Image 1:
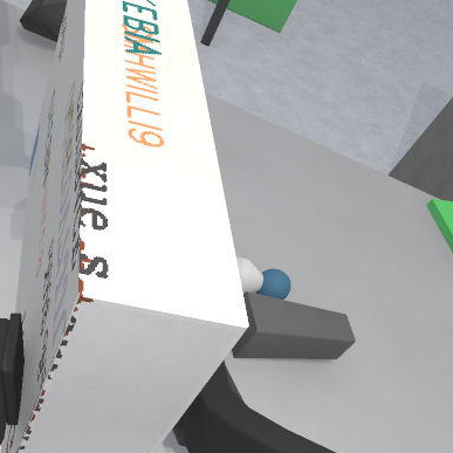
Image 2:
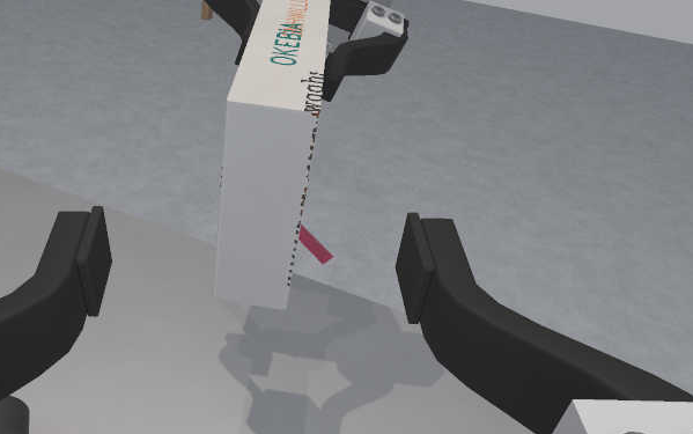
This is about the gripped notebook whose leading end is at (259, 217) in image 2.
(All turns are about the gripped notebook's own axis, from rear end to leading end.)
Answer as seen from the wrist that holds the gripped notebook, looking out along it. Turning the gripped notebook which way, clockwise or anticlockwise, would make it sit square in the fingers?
Anticlockwise
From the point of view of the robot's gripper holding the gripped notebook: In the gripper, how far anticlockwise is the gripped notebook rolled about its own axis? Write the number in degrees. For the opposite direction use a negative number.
-15
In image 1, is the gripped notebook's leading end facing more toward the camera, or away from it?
Away
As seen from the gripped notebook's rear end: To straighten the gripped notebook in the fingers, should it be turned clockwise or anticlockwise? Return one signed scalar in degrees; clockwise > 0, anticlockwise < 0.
-15
